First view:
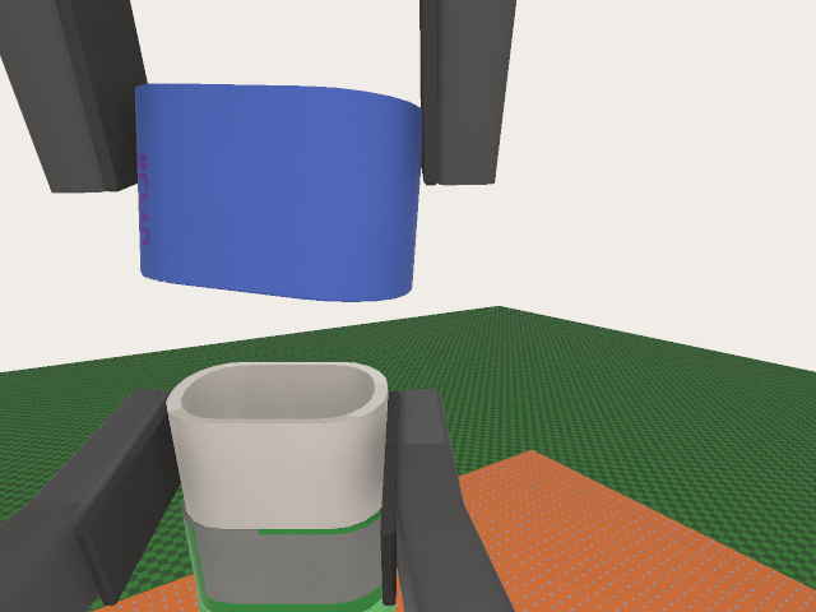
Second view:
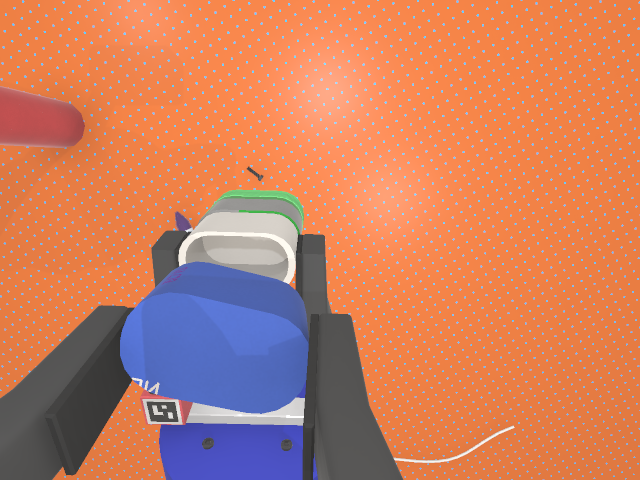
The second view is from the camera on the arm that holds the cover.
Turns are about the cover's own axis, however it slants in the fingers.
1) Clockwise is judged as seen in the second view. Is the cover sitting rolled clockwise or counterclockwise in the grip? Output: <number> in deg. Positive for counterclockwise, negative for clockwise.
-14
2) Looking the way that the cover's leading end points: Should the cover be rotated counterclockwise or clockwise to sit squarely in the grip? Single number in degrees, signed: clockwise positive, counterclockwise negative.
-14
